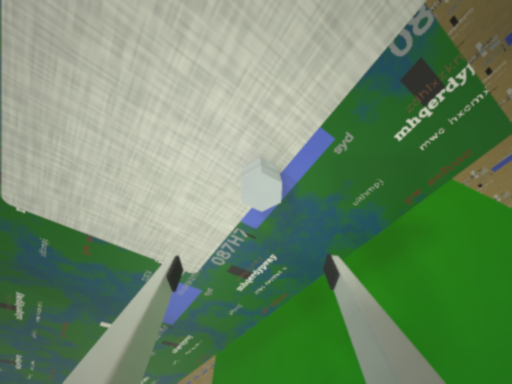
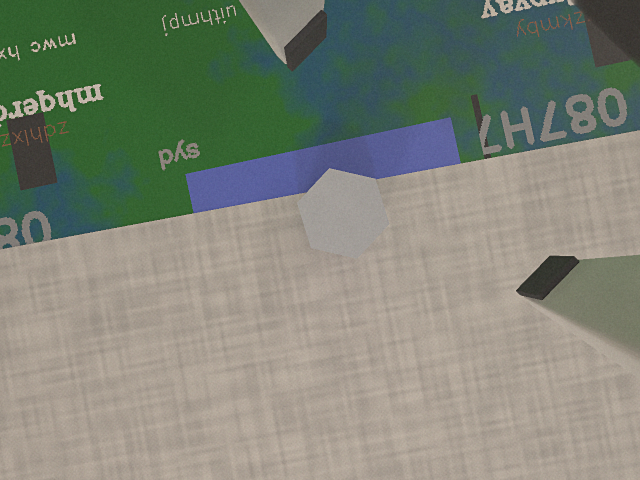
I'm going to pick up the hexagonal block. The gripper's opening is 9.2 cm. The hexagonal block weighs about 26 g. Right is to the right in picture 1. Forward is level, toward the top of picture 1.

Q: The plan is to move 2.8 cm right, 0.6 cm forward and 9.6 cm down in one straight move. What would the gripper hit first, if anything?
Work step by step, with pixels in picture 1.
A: Path of the gripper's tip: (253, 262) to (278, 182)
Height above the table: 8.0 cm to -1.6 cm
After 8.4 cm, a finger hits the table at (322, 196).
Answer: The table

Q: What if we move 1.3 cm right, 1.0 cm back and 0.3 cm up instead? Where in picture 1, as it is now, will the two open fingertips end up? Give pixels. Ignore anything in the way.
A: (203, 276) and (342, 275)

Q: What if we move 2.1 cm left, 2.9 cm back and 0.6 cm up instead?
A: (157, 297) and (289, 296)
